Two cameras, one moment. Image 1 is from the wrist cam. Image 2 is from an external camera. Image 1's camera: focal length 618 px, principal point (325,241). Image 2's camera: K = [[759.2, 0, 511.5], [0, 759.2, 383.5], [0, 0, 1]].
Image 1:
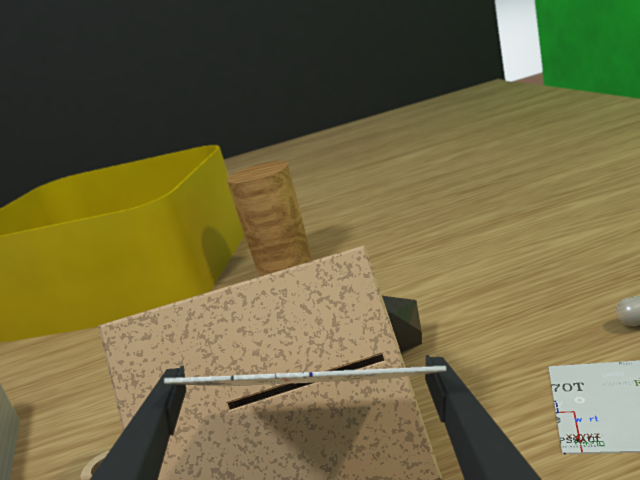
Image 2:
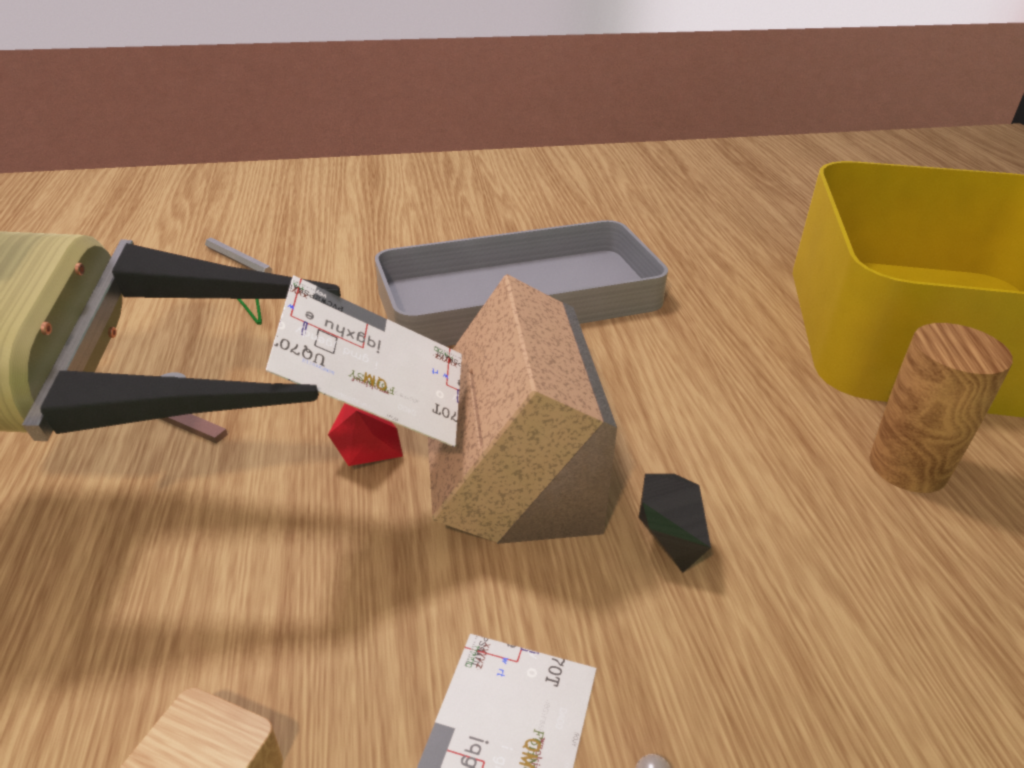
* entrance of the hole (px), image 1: (306,381)
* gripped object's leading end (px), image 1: (306,381)
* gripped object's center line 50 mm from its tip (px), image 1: (306,378)
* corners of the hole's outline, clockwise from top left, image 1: (227,403), (382,354), (384,360), (229,410)
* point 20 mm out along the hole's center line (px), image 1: (306,382)
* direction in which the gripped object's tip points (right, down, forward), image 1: [-0.03, 0.23, 0.97]
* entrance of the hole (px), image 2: (475,406)
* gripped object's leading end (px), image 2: (458,398)
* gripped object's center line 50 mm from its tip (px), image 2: (359,355)
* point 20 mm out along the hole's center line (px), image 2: (437,390)
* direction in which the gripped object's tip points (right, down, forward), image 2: [0.82, 0.38, 0.44]
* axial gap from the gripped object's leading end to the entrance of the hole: 9 mm
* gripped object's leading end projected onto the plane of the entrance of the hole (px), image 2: (475,405)
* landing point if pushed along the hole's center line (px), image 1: (306,381)
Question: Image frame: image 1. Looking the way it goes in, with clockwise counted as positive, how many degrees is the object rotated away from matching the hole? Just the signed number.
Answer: +15
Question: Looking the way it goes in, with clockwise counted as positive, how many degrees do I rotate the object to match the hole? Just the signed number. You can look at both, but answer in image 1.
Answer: -15
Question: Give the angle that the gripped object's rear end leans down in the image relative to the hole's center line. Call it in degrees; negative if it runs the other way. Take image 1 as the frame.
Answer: -1
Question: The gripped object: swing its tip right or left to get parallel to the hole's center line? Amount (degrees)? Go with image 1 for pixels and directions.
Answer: 0°
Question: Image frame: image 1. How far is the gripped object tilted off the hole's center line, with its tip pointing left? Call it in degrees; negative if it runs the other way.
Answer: 0
